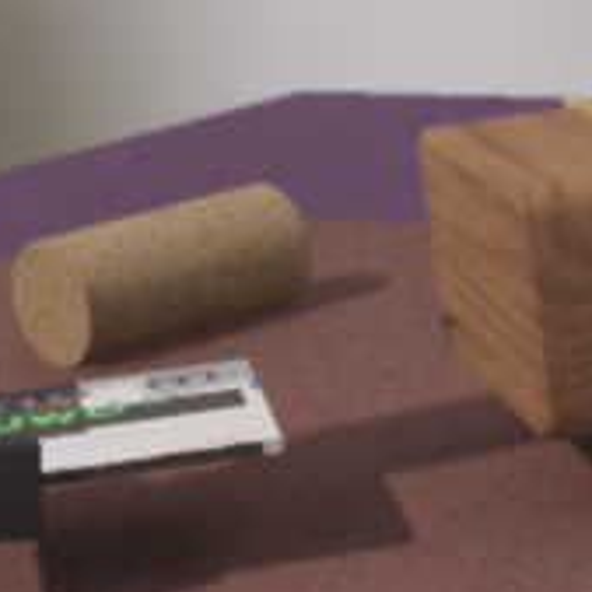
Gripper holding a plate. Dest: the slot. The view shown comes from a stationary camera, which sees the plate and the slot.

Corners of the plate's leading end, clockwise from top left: [247, 359], [281, 436], [283, 451], [249, 372]
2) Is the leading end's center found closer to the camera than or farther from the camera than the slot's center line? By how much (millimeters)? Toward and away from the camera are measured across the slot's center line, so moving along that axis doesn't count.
Hard to tell from this view: somewhere between 4.0 mm farther and 20.0 mm farther. I'd look again from closer, or from another side.
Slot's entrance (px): [483, 351]
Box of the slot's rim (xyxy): [446, 310, 524, 396]
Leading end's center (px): [264, 402]
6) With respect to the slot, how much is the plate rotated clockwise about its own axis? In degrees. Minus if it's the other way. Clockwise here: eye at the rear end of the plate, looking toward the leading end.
0
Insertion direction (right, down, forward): [0.95, -0.19, 0.25]
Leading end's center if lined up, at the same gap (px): [266, 386]
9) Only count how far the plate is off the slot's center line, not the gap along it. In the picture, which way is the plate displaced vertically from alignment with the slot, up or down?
Down
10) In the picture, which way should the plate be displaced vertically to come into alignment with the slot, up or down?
Up
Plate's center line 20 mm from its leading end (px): [163, 417]
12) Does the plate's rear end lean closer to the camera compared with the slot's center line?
No
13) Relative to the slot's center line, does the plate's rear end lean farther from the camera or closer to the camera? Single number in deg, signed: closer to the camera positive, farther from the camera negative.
-3
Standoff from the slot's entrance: 43.5 mm
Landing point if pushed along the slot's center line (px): [479, 367]
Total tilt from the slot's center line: 3°
